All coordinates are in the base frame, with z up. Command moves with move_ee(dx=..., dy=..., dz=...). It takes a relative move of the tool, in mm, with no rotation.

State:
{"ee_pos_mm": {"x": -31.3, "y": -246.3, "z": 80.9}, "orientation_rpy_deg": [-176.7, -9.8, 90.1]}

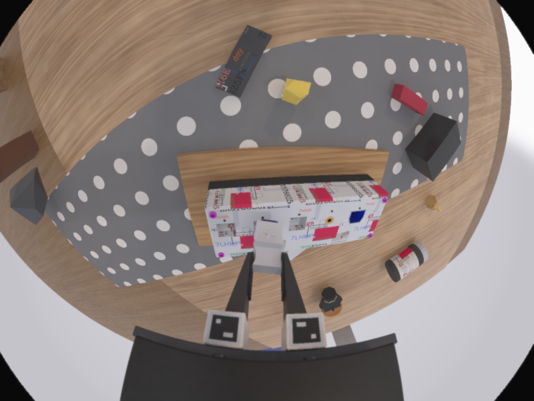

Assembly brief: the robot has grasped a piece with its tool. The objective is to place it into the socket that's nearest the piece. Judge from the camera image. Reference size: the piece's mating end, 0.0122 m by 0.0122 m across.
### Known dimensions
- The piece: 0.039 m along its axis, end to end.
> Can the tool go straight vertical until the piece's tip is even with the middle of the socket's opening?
move_ee(dx=0.0, dy=0.0, dz=-4.0)
